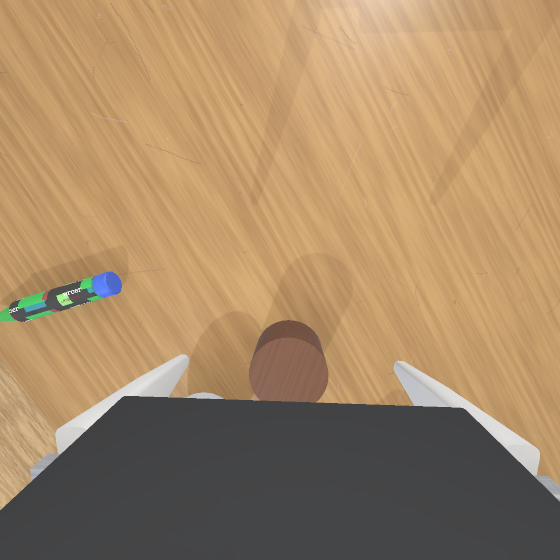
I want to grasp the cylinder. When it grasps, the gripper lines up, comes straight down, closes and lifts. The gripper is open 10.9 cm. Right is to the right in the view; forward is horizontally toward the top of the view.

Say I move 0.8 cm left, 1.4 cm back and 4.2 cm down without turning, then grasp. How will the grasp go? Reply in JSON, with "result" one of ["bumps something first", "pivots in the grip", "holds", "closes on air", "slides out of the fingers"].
{"result": "holds"}
